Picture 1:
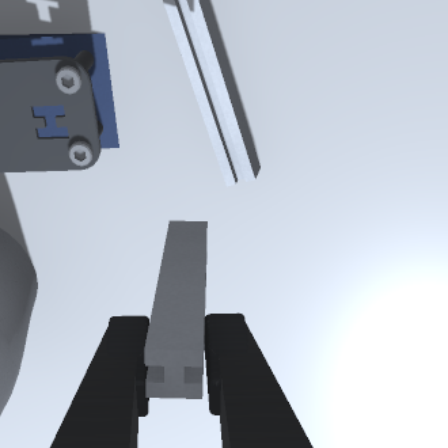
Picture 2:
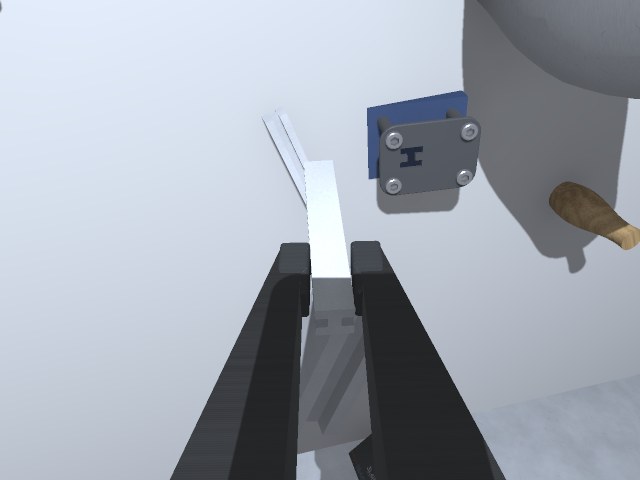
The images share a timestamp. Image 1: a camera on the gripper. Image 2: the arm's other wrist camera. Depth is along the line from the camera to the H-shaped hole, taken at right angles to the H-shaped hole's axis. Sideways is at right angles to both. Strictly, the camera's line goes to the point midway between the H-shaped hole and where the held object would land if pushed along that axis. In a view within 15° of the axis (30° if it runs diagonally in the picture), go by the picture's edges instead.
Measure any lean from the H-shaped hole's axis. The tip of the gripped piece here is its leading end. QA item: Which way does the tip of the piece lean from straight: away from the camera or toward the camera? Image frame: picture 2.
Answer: The tip leans 7° toward the camera.

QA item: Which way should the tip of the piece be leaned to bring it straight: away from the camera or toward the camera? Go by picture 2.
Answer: The tip should be leaned 7° away from the camera.

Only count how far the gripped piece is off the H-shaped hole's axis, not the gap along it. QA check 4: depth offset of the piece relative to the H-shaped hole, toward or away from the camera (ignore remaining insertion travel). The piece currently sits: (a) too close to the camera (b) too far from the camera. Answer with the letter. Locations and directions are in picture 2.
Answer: a

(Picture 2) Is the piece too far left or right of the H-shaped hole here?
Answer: left

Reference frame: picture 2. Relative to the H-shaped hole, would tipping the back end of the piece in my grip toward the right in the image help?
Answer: Yes

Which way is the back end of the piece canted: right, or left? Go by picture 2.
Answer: It's canted left.

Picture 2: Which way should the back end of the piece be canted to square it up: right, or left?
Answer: It should be canted right.
